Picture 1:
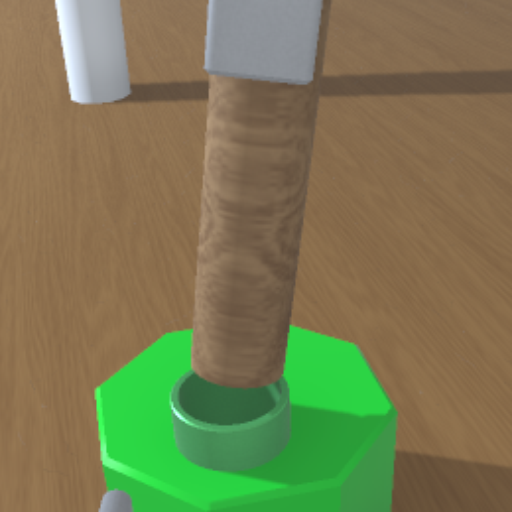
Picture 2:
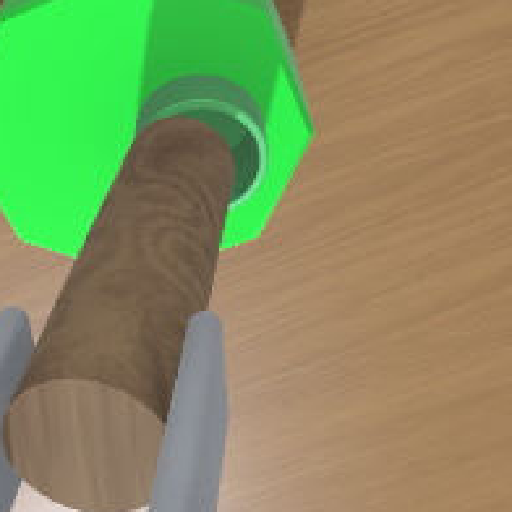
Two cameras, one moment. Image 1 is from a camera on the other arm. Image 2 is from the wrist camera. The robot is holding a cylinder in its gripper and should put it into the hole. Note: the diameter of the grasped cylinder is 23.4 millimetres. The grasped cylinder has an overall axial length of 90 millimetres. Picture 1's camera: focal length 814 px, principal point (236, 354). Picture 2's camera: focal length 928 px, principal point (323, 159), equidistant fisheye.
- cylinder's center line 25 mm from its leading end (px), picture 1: (246, 271)
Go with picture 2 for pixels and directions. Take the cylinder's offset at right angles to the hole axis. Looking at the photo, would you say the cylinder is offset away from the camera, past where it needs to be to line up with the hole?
No
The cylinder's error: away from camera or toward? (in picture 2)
Toward the camera.
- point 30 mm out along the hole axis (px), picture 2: (206, 241)
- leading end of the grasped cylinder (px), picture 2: (180, 168)
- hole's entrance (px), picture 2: (201, 161)
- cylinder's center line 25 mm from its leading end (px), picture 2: (162, 221)
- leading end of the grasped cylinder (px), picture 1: (237, 364)
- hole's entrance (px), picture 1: (229, 392)
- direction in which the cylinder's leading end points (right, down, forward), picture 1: [-0.09, 0.89, 0.46]
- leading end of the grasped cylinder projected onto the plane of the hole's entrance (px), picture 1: (238, 381)
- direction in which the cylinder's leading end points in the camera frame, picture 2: [0.00, -0.40, 0.92]
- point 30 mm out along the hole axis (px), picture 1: (221, 287)
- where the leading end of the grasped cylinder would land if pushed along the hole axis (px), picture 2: (180, 155)
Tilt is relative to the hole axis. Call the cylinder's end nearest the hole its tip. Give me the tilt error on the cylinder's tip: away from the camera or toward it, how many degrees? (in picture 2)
Away from the camera, 7.1°
